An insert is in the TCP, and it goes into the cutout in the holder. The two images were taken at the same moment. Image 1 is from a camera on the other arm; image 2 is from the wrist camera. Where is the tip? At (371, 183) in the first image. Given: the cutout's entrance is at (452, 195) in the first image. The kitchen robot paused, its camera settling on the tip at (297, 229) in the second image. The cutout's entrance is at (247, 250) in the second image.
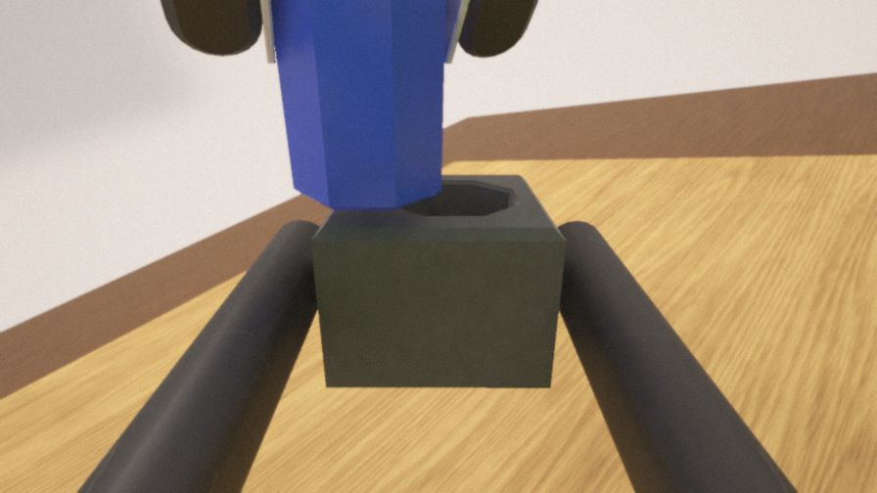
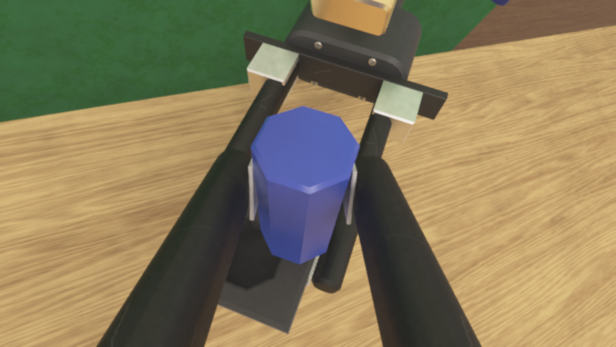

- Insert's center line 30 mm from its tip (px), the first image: (363, 22)
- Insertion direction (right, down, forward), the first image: [0.00, 0.93, 0.37]
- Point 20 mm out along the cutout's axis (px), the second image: (241, 238)
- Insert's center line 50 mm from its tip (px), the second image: (304, 161)
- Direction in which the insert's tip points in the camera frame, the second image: [-0.07, 0.54, 0.84]
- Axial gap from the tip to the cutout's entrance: 6.6 mm
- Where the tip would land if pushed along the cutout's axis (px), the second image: (297, 233)
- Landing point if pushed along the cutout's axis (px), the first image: (372, 214)

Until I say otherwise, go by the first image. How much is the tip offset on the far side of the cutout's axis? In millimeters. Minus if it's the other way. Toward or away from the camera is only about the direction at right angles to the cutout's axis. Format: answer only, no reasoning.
-13.7

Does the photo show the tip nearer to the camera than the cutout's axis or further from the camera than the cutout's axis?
Nearer

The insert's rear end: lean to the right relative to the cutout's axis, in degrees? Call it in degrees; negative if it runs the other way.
1

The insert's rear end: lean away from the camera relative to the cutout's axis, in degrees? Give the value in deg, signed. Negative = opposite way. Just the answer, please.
-7

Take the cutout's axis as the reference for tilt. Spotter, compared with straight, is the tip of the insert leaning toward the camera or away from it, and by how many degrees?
Away from the camera, 7°

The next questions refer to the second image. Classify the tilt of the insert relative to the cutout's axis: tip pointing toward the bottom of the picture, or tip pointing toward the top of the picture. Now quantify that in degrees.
Down, 7°

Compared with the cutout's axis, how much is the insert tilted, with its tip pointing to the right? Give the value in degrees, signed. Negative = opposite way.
-1
